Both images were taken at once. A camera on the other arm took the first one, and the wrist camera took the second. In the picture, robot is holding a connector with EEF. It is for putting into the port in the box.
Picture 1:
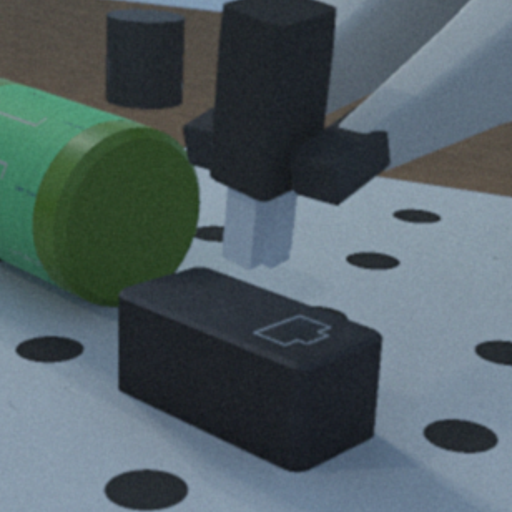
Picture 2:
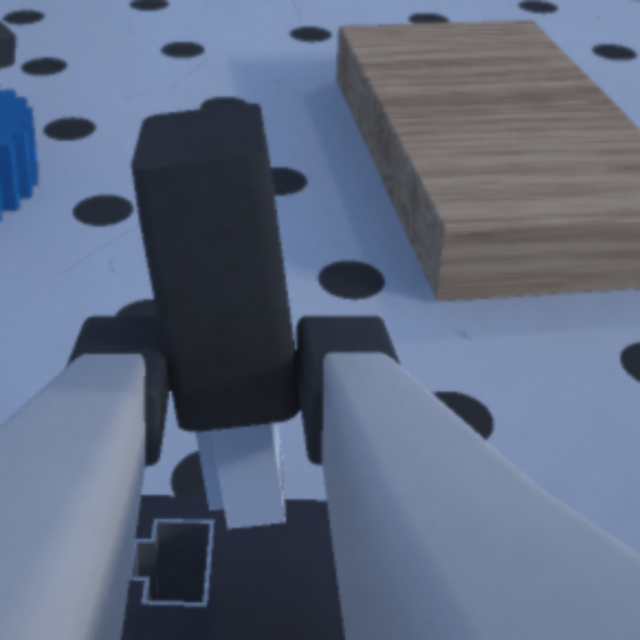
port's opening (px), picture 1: (292,330)
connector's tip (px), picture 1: (257,253)
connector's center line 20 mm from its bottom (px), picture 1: (266,152)
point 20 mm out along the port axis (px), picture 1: (299,223)
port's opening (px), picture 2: (179,560)
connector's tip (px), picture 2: (256,492)
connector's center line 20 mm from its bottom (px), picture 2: (233,348)
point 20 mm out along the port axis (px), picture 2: (175,439)
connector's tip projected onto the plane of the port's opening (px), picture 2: (255,562)
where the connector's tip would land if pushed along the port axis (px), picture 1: (253,315)
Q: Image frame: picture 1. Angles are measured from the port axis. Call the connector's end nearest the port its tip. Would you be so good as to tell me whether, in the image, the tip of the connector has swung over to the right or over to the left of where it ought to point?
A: It has swung 2° over to the left.
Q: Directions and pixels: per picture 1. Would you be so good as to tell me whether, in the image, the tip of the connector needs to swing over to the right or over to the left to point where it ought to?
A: It needs to swing 2° over to the right.
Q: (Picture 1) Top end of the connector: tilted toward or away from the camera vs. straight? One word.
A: toward
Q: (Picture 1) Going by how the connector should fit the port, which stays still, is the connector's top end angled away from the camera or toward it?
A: The top end is angled 10 degrees toward the camera.
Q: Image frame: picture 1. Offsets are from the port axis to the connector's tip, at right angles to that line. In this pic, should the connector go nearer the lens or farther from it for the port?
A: Nearer
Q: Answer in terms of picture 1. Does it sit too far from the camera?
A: Yes.
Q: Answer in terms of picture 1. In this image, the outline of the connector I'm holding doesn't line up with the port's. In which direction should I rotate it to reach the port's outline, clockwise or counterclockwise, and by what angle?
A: Clockwise, 3°.
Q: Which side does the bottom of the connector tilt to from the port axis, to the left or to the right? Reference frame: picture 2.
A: right
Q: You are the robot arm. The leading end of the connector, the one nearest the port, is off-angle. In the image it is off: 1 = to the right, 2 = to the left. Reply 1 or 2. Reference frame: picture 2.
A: 1
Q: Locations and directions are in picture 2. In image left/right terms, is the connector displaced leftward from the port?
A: No
